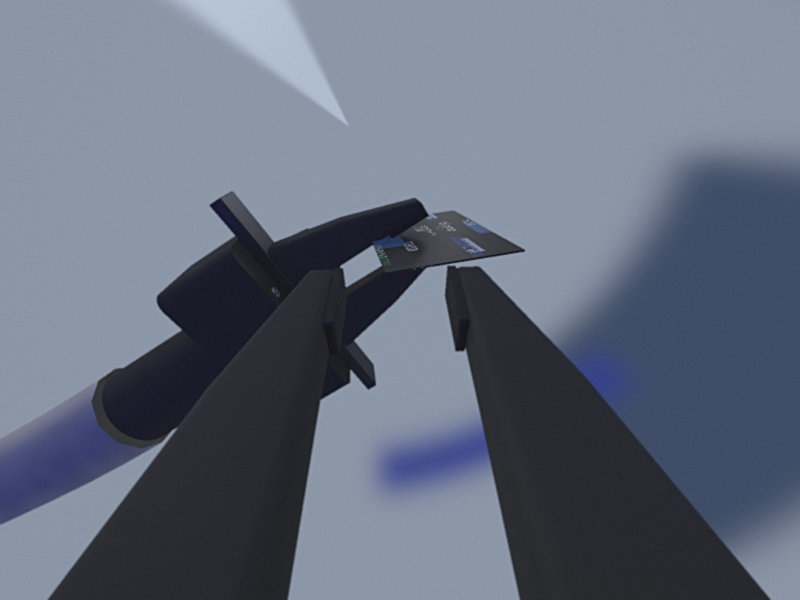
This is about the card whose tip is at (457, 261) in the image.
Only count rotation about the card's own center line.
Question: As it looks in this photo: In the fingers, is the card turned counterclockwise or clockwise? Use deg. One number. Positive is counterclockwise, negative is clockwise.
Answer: -25.1

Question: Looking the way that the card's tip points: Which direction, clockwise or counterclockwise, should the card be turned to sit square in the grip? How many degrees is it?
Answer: clockwise, 25.1°

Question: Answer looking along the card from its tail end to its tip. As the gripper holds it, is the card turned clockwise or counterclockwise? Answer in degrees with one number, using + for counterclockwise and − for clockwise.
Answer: 25.1

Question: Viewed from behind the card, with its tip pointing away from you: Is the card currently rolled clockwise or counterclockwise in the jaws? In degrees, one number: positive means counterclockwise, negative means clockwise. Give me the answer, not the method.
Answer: 25.1
